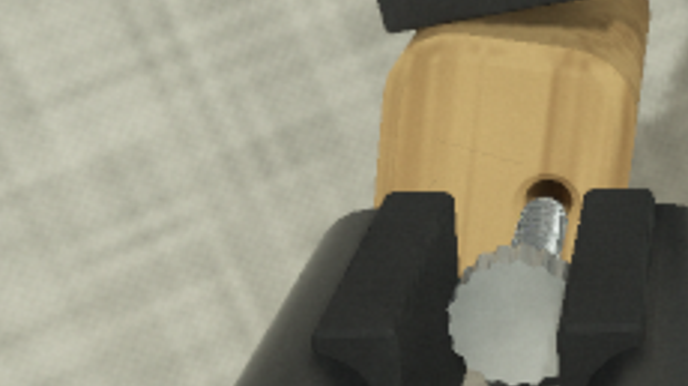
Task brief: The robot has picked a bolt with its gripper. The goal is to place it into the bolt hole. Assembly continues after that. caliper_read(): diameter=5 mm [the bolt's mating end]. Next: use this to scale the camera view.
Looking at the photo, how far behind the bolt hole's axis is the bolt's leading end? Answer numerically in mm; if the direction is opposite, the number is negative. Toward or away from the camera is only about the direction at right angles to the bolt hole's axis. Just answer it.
-5.0

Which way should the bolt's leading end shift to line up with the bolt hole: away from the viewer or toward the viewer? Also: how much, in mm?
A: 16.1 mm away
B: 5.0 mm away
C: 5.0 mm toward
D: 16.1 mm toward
B
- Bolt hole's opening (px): x=547, y=205
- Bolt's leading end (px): x=544, y=219
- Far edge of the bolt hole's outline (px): x=541, y=227
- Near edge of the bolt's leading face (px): x=549, y=197
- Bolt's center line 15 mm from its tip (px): x=526, y=284
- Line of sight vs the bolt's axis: 24 degrees
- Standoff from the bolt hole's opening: 15.1 mm
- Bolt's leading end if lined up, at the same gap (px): x=532, y=263
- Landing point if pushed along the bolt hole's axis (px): x=558, y=165
